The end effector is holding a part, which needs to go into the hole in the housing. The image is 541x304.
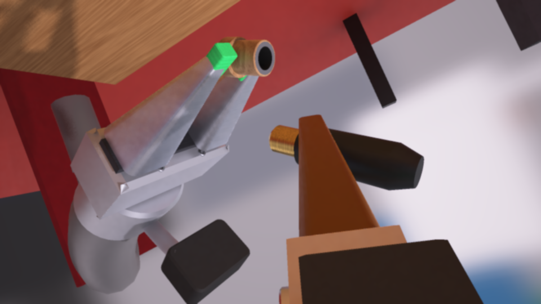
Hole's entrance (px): [265, 58]
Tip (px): [274, 137]
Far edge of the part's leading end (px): [280, 137]
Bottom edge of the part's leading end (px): [273, 147]
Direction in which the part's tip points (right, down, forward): [-0.80, -0.22, 0.57]
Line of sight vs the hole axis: 52.5°
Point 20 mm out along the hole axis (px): [301, 59]
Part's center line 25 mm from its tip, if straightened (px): [333, 149]
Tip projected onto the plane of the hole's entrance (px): [228, 128]
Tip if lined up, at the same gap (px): [311, 60]

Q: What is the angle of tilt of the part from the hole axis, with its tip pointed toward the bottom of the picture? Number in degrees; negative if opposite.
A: -1.5

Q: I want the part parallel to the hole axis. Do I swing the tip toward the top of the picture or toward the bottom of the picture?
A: Down

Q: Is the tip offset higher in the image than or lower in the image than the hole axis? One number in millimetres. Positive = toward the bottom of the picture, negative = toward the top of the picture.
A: 33

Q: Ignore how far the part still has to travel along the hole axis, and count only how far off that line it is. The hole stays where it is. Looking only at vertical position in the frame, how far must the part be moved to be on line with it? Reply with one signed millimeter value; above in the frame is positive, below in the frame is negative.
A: +33 mm

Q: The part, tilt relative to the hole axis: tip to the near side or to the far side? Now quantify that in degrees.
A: 0.4° to the far side

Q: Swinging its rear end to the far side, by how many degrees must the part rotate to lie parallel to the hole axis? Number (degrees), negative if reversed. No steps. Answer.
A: 0.4

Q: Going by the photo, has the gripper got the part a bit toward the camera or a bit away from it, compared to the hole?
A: A bit toward the camera, 21 mm.

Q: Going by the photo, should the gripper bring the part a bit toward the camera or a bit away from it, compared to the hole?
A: A bit away from the camera, 21 mm.
